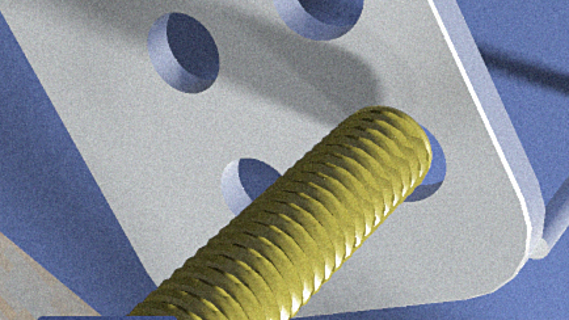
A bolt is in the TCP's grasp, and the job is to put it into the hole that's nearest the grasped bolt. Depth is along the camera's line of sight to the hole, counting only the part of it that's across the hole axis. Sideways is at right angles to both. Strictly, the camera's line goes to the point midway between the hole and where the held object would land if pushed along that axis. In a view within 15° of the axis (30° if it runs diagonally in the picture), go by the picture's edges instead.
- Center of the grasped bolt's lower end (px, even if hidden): (386, 147)
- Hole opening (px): (397, 159)
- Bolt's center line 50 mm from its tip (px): (215, 312)
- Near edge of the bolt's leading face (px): (413, 119)
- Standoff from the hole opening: 10.1 mm
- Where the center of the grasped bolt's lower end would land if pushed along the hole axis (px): (413, 120)
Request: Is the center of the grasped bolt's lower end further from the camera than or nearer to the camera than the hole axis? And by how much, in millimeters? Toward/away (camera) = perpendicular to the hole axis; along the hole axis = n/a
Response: Nearer, 8.2 mm
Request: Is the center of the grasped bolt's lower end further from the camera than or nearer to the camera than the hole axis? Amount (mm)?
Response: Nearer, 8.2 mm
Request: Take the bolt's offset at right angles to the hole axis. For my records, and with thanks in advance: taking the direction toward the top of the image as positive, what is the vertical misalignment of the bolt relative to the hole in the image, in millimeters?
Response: +2.8 mm
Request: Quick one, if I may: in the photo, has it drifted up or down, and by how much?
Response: Up, 2.8 mm
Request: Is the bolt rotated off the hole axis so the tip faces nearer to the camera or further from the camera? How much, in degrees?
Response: Further, 0.4 degrees
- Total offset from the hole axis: 8.7 mm
